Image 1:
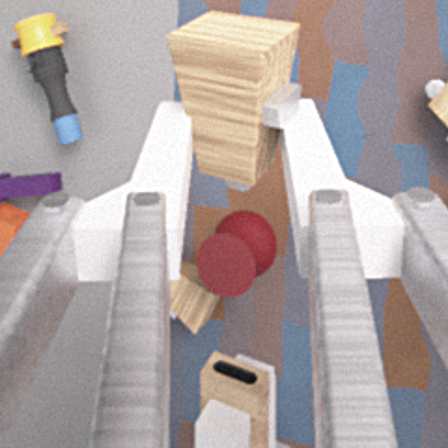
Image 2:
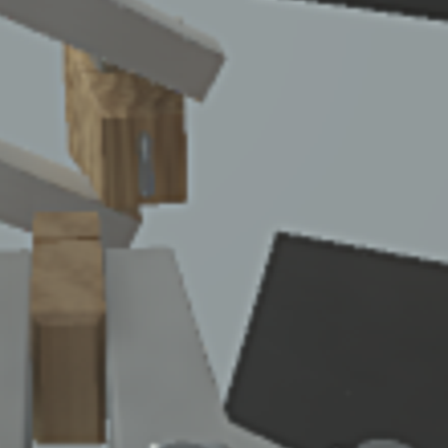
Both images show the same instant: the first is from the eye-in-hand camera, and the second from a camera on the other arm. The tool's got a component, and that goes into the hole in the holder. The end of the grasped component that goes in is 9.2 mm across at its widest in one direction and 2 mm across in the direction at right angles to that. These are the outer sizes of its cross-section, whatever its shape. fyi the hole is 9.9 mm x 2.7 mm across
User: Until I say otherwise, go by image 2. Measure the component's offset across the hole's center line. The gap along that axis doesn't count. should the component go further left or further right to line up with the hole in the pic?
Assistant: further left
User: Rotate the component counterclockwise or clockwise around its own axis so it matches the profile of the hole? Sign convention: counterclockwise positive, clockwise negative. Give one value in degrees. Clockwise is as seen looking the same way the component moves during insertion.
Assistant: 2
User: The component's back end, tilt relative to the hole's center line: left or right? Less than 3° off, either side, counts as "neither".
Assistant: neither
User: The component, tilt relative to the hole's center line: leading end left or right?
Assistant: Right
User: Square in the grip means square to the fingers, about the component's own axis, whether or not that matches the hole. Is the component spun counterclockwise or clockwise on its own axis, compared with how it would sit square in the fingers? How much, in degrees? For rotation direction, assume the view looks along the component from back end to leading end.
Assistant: Clockwise, 28°
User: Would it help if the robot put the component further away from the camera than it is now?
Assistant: No
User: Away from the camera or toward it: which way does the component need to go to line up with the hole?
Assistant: toward
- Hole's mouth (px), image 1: [235, 372]
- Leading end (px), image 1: [237, 188]
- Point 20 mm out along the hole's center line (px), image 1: [235, 297]
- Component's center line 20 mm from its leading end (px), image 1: [236, 109]
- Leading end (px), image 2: [148, 176]
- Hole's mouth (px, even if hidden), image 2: [67, 271]
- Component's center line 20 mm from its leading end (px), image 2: [135, 126]
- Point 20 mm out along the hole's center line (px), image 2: [65, 199]
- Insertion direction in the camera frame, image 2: [-0.01, 0.26, -0.97]
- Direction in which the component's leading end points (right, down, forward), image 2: [0.03, 0.26, -0.97]
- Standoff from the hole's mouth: 39.4 mm
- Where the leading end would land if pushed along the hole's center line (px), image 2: [171, 310]
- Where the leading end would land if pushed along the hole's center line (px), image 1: [237, 331]
